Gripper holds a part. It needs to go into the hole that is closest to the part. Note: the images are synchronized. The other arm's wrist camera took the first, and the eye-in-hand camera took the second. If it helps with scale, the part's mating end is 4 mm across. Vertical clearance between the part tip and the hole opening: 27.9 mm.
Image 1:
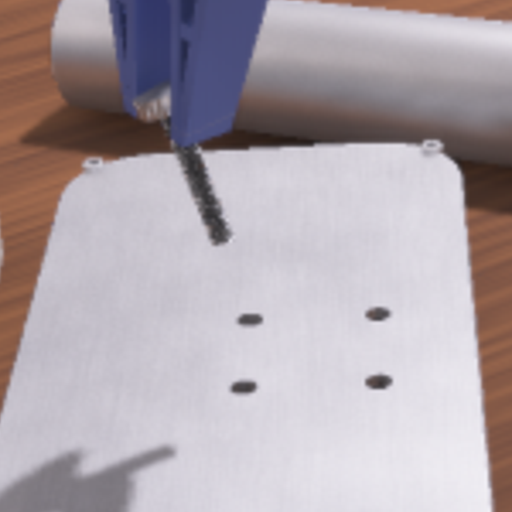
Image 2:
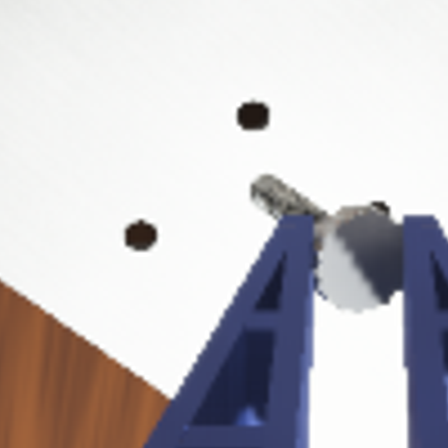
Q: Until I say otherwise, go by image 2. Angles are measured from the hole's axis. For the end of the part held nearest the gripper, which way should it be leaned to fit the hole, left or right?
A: left
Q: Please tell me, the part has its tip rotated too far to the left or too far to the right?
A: Too far to the left.
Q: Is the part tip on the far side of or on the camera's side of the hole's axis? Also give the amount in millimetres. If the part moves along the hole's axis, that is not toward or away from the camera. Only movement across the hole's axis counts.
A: camera's side, 2 mm
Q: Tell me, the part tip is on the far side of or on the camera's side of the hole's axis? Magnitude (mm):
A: camera's side, 2 mm
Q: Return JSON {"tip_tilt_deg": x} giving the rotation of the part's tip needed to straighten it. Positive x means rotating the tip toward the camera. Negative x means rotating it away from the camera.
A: {"tip_tilt_deg": 5}
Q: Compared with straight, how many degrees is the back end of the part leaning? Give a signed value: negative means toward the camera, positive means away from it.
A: -5°
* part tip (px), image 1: (223, 241)
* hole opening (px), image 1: (243, 387)
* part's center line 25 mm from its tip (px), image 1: (163, 93)
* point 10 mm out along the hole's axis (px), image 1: (239, 334)
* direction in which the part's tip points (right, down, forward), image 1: [0.36, 0.82, 0.44]
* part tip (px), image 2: (263, 190)
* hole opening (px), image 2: (253, 116)
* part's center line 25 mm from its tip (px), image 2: (362, 261)
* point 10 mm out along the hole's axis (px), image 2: (259, 145)
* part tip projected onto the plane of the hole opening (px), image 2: (247, 102)
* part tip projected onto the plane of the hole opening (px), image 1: (237, 393)
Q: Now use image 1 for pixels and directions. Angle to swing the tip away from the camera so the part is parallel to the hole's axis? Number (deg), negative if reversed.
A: 9
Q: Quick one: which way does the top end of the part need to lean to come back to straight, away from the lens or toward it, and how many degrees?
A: Toward the lens, 9°
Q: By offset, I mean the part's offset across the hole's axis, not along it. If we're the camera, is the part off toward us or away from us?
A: toward us
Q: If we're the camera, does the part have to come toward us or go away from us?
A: away from us
